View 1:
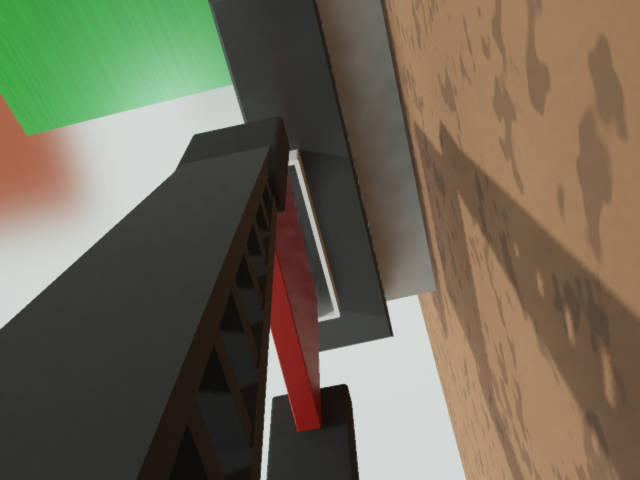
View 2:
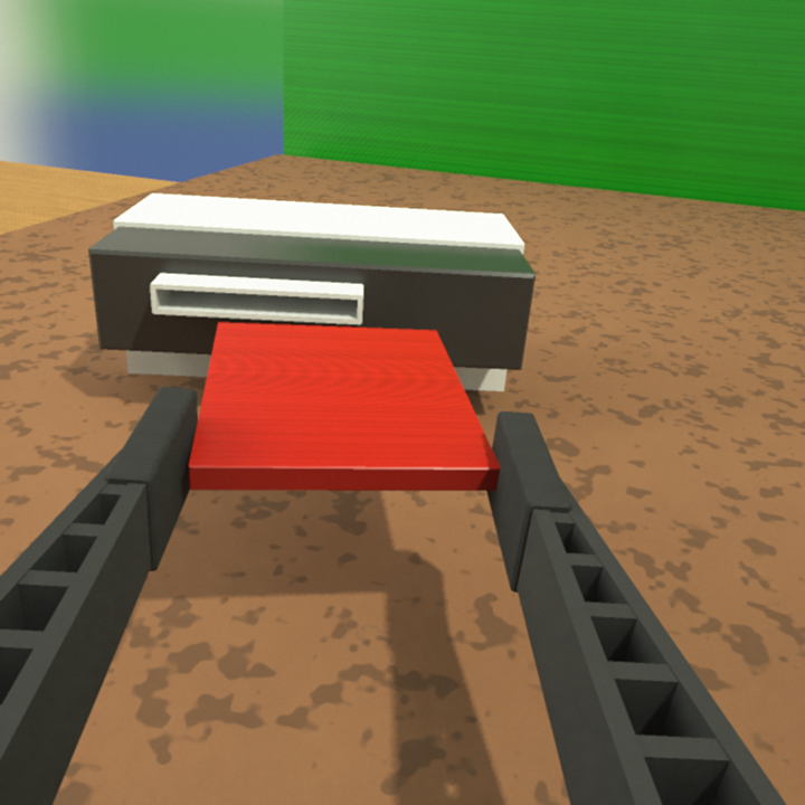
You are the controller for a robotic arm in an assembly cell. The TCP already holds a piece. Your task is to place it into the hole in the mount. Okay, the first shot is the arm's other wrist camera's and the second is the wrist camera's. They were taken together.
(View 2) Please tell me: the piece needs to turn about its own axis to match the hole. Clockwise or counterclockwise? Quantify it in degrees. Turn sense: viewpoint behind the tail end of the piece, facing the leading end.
counterclockwise, 1.5°
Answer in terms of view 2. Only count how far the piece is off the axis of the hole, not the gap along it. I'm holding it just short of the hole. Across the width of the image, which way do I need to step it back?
To the left.
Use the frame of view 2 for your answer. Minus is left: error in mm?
18.2 mm
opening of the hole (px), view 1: (307, 245)
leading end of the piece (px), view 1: (288, 214)
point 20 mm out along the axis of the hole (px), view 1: (307, 278)
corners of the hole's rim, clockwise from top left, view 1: (276, 168), (294, 164), (335, 314), (318, 318)
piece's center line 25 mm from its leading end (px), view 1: (285, 247)
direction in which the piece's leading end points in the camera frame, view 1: [-0.02, -0.33, 0.94]
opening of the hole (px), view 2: (257, 304)
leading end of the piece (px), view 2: (329, 335)
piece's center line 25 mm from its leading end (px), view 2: (336, 384)
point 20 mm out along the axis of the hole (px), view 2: (244, 333)
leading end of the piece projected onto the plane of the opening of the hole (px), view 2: (333, 307)
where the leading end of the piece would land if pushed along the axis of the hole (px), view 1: (289, 186)
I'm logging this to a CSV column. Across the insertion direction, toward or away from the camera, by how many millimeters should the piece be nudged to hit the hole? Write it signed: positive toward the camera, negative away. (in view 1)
-18.2
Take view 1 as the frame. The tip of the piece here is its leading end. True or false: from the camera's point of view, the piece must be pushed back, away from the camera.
True
